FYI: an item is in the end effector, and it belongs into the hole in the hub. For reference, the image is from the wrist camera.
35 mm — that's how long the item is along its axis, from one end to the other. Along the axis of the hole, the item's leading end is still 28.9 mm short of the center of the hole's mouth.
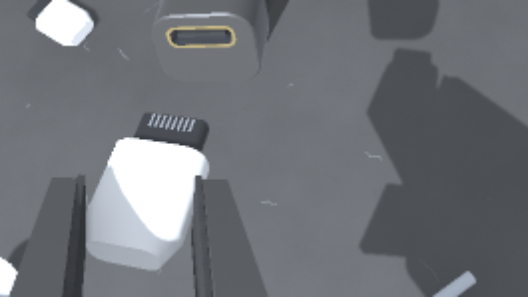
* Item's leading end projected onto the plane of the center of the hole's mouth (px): [200, 36]

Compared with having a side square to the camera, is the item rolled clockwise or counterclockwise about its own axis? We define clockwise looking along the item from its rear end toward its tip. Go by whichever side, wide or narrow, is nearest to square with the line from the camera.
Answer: Counterclockwise
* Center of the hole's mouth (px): [200, 37]

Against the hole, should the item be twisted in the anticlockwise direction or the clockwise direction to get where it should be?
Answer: anticlockwise

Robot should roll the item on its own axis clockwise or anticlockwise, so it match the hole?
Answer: anticlockwise
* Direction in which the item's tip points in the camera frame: [0.30, -0.75, 0.59]

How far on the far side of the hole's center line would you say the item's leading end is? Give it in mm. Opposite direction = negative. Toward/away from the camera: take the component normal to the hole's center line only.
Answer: 0.0

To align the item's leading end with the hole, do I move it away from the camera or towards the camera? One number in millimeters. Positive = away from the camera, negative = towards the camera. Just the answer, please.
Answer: 0.0
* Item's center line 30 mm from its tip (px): [131, 233]

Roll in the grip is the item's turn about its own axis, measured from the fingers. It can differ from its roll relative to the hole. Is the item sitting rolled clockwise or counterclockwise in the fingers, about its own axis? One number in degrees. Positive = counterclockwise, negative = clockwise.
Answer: +11

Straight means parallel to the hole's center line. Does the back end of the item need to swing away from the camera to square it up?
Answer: No
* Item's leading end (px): [176, 122]
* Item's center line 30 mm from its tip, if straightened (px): [144, 231]
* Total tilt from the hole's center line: 7°
